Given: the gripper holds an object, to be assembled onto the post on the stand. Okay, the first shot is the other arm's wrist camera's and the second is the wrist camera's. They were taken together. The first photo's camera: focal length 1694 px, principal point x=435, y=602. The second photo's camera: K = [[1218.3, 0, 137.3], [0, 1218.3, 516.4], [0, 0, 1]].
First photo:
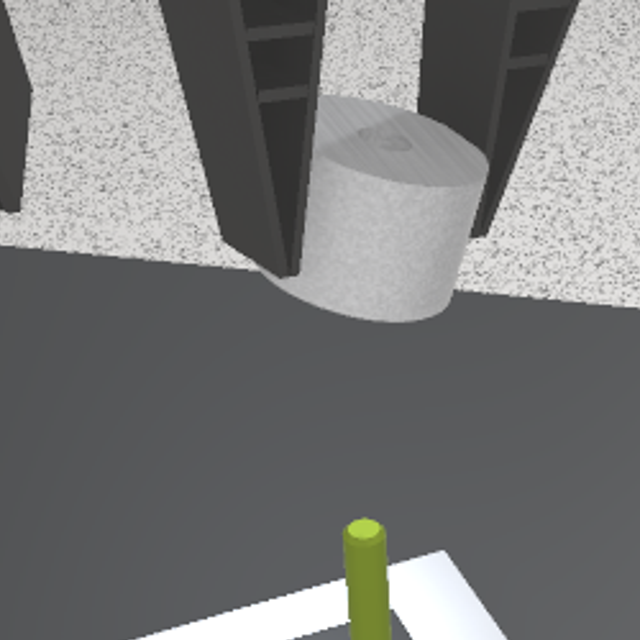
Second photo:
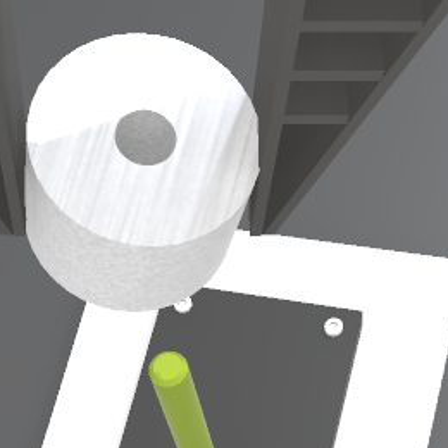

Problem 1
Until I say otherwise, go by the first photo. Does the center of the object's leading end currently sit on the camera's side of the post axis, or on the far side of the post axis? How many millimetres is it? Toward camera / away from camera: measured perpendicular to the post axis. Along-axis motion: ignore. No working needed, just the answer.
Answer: Far side, 2 mm
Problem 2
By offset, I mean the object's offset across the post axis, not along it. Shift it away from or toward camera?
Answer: Toward
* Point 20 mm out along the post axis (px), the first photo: x=356, y=422
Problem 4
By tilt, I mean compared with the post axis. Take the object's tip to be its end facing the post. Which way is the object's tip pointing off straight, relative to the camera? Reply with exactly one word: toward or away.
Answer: toward
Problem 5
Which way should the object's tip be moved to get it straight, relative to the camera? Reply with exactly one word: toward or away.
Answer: away
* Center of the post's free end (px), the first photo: x=363, y=528
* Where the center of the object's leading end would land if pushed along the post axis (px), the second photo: x=176, y=359
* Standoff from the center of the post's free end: 44 mm
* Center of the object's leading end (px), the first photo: x=351, y=272
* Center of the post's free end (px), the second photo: x=167, y=366
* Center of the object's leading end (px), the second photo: x=129, y=214
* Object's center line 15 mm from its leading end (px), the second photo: x=141, y=157
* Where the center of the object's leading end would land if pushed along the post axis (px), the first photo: x=366, y=521
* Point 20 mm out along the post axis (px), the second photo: x=147, y=309
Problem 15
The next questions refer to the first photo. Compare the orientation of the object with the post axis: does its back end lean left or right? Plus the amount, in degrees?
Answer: Right, 17°
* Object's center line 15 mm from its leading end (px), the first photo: x=376, y=172
